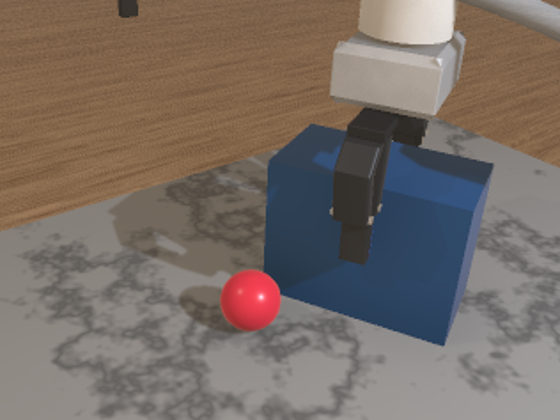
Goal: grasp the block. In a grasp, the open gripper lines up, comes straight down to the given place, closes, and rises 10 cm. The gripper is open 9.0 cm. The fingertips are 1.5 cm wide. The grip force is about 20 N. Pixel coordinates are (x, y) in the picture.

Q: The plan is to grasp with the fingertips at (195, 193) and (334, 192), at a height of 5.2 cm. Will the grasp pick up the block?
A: No
